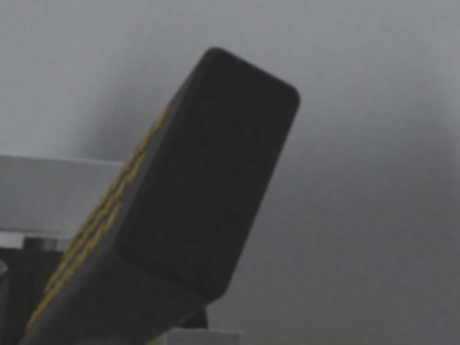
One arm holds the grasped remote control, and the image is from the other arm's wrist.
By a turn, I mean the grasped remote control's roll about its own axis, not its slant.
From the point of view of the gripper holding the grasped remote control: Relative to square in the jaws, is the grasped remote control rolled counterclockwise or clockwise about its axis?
Counterclockwise
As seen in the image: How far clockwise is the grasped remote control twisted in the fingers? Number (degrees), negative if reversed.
21.9
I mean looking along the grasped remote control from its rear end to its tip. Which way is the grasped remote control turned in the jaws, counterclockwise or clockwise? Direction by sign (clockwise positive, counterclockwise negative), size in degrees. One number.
-21.9
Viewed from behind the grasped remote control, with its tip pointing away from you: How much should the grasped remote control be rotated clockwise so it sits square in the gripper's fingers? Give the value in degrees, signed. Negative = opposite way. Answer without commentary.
21.9
